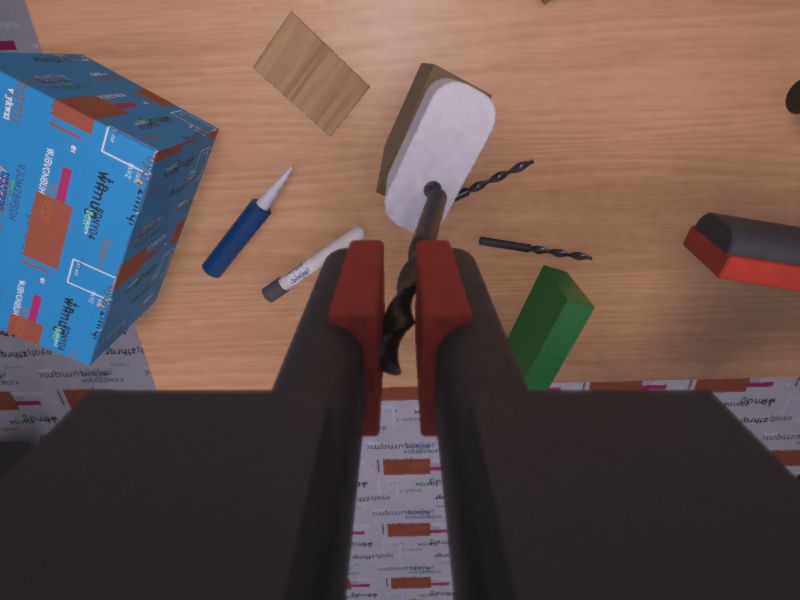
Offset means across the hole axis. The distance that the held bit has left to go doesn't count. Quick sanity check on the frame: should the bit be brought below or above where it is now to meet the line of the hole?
Below
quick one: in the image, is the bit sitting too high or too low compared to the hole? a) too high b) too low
a
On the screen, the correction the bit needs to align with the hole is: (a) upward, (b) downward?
(b) downward
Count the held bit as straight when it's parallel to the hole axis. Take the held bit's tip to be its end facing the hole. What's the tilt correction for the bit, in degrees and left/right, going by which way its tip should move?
10° left
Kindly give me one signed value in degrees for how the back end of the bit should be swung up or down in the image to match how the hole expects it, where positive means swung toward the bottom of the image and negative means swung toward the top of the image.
-5°
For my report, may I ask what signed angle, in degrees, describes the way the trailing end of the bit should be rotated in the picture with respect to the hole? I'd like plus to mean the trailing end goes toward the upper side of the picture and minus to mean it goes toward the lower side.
+5°
